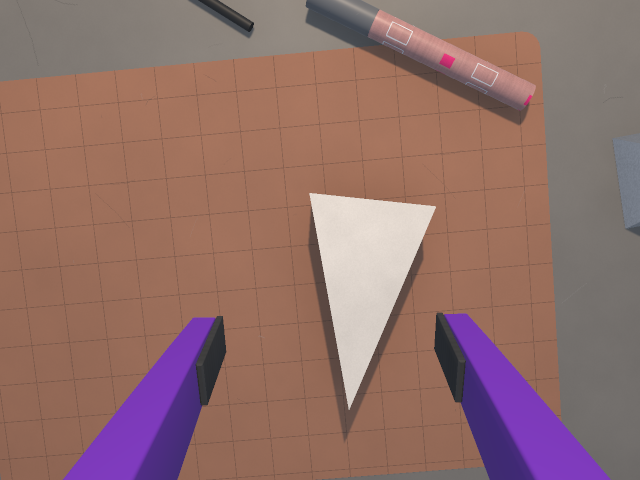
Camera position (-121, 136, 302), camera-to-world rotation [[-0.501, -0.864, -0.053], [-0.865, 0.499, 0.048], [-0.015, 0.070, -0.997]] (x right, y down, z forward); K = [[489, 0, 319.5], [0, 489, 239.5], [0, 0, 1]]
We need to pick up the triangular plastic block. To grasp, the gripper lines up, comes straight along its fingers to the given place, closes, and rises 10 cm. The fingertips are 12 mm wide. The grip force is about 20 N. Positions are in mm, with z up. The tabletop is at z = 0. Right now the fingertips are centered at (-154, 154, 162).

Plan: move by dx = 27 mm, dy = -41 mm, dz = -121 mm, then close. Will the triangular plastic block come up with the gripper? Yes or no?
No

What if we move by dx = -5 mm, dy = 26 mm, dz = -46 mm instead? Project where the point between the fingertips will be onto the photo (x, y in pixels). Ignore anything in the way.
(276, 345)

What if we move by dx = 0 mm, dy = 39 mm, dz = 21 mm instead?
(196, 429)
